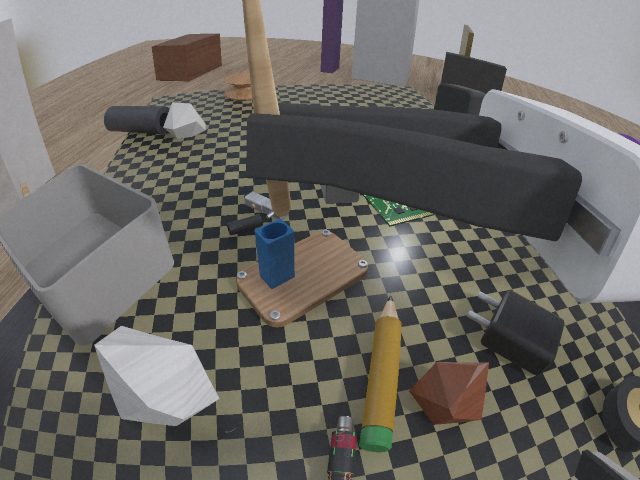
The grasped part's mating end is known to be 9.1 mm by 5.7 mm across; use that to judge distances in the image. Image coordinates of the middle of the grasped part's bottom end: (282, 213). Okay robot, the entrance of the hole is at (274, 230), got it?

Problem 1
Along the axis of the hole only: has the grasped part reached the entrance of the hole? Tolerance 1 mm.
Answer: no
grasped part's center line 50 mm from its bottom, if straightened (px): (280, 112)
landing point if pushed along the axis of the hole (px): (284, 255)
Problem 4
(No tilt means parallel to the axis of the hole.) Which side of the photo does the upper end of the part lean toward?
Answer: The left.
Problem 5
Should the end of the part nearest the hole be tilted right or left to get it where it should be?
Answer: left
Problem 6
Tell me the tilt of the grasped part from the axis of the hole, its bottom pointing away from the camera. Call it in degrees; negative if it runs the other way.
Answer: 12
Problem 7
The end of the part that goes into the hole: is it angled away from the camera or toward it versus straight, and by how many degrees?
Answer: Away from the camera, 12°
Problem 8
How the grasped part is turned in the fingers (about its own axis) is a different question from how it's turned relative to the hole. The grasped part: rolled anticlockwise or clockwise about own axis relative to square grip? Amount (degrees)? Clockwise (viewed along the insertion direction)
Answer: anticlockwise, 14°
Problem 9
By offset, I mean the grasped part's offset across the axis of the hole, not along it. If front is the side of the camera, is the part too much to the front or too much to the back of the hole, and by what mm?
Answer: Too much to the front, 20.0 mm.
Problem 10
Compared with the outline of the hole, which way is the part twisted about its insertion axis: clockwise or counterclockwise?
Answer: It's twisted clockwise.
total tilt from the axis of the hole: 13°
